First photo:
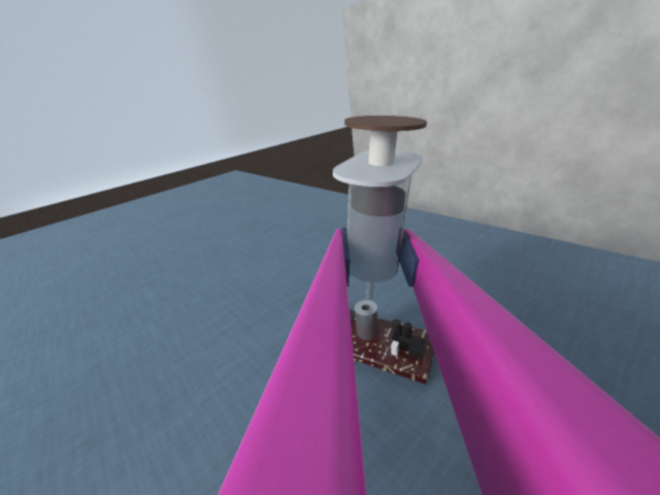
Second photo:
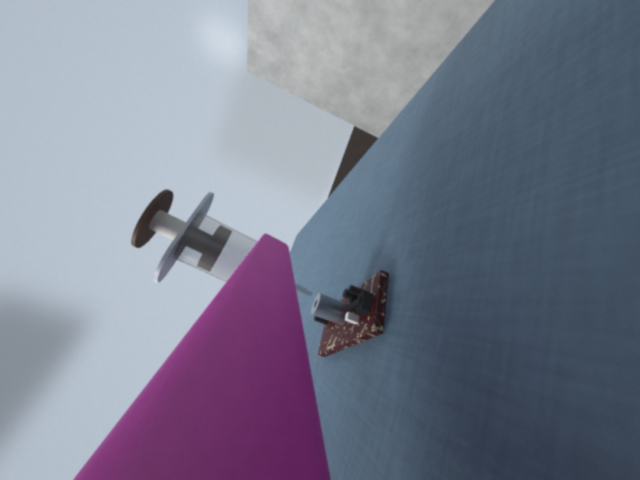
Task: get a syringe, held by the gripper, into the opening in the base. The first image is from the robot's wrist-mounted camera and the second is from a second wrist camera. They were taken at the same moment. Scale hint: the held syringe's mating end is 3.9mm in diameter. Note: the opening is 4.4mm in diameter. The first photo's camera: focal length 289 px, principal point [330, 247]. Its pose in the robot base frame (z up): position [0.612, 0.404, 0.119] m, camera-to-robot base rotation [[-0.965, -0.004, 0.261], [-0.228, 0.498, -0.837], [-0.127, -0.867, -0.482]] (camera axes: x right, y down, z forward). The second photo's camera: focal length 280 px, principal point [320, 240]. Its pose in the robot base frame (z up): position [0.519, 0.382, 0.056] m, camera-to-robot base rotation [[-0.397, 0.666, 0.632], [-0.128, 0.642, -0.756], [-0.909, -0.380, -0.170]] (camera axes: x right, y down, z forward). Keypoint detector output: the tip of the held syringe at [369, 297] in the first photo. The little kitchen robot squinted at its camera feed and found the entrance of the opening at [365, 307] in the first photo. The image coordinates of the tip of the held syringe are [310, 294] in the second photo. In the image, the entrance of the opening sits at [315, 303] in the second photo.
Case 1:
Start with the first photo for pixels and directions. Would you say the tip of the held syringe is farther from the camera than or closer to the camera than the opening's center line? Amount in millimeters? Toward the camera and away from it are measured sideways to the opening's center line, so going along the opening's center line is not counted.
Farther, 2.7 mm
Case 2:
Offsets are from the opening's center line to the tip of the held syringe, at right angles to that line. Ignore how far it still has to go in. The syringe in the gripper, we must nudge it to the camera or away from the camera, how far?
To the camera, 2.7 mm.
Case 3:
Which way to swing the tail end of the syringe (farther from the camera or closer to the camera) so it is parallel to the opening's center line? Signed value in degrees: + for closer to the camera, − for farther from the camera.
-1
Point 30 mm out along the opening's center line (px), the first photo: [361, 256]
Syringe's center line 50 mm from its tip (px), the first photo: [377, 203]
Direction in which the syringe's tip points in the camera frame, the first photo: [0.00, 0.86, 0.51]
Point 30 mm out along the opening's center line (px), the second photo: [260, 282]
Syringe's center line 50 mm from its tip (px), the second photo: [219, 250]
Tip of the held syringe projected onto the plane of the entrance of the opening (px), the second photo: [317, 297]
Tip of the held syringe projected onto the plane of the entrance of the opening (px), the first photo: [369, 303]
